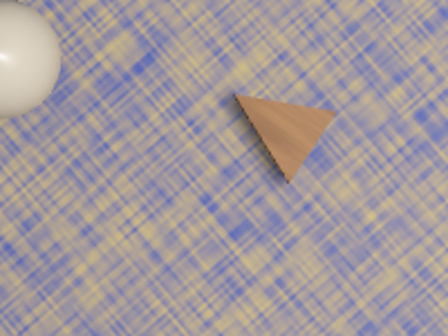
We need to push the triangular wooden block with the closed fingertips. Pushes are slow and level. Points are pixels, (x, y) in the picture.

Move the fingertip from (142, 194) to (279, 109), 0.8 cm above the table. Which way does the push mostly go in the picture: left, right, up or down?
right

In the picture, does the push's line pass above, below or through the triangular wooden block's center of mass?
Above it

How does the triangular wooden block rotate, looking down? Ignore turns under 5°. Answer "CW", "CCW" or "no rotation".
CW
